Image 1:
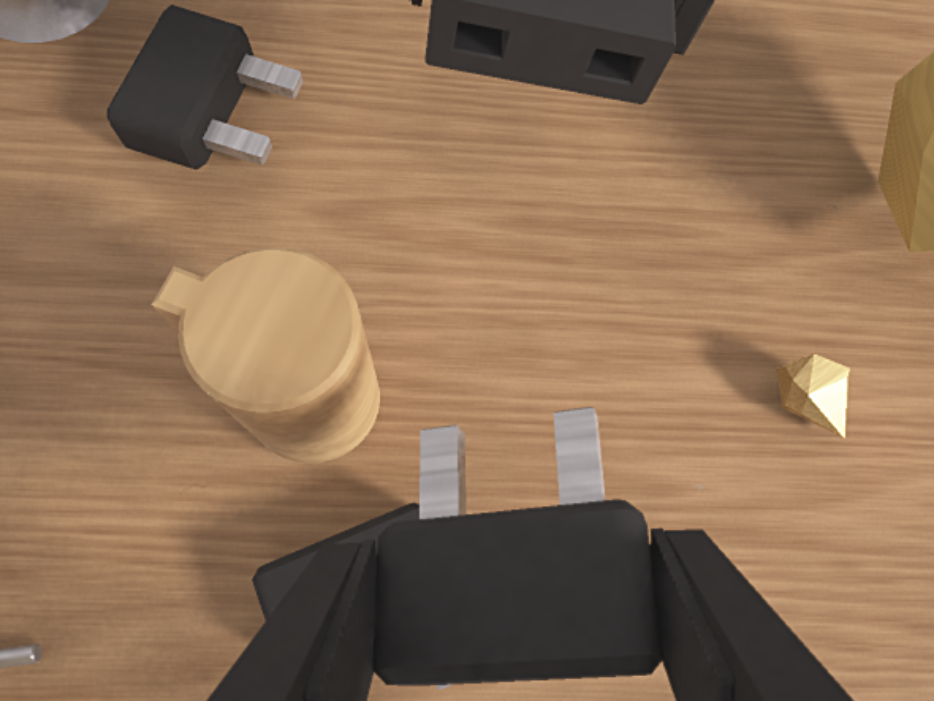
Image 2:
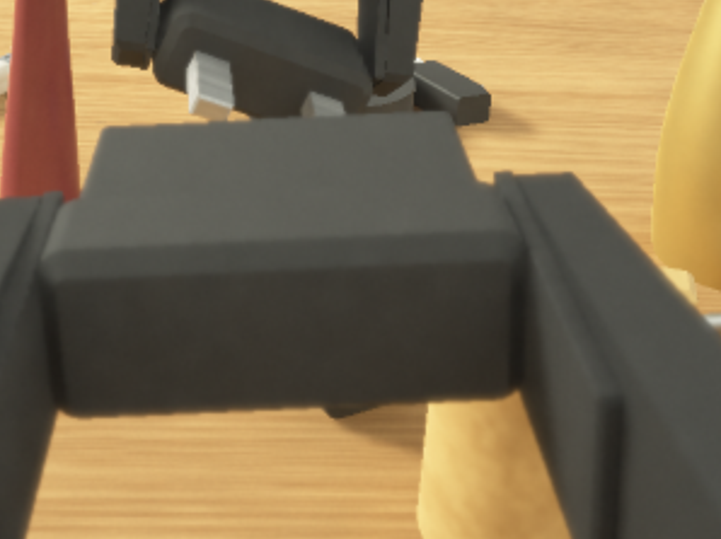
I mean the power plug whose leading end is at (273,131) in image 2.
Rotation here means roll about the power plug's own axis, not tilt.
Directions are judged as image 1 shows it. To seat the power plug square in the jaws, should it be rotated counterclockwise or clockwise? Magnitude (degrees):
Clockwise, 14°

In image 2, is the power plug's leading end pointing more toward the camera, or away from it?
Toward

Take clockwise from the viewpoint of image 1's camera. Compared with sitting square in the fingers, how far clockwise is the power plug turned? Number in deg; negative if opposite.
-14
